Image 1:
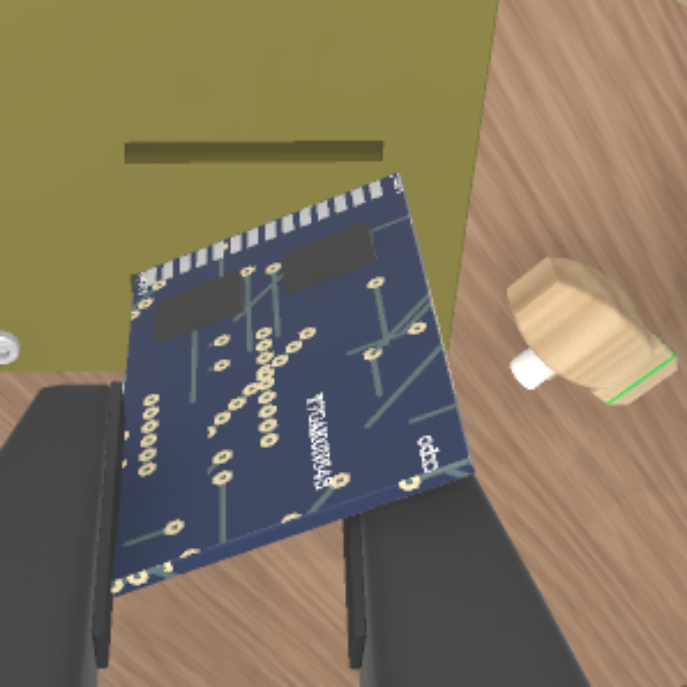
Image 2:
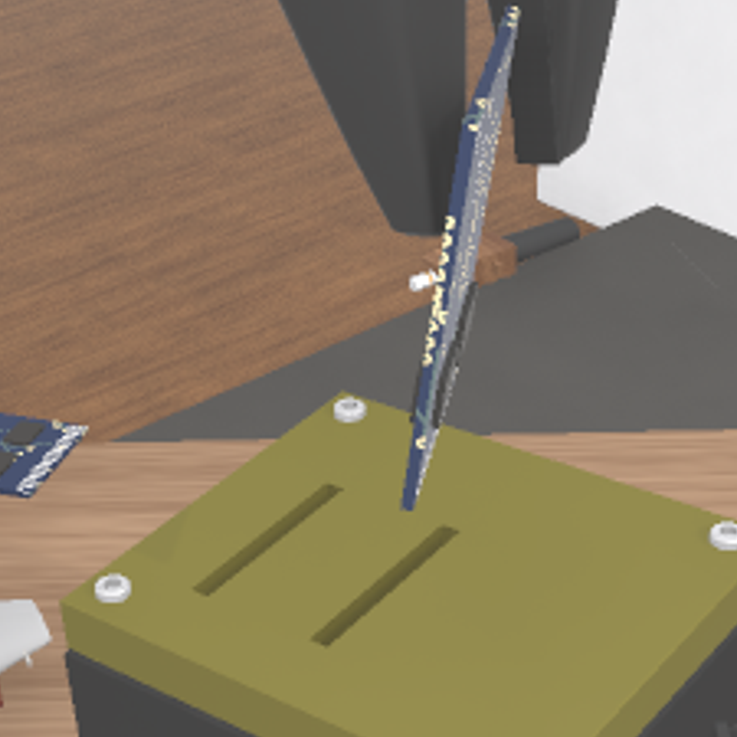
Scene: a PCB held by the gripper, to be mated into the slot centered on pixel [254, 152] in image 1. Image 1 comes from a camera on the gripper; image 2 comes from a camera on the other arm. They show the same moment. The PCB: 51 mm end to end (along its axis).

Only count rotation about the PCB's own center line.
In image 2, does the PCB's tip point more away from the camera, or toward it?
away

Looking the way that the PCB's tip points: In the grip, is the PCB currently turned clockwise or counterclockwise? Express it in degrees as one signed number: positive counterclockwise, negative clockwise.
24
